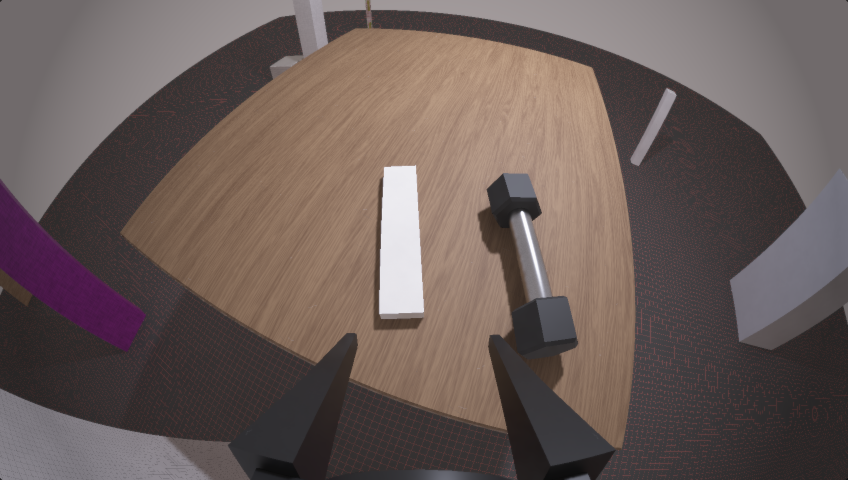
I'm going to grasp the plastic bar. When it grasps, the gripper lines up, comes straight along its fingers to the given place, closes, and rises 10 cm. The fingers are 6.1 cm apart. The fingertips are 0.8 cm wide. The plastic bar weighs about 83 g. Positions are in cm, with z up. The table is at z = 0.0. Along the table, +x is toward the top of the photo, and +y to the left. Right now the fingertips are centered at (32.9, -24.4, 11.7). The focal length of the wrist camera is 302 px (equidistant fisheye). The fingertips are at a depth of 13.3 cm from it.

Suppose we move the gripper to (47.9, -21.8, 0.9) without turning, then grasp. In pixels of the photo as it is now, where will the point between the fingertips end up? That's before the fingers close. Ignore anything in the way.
(397, 225)

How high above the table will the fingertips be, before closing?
0.9 cm

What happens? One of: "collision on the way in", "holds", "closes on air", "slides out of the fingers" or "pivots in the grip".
holds
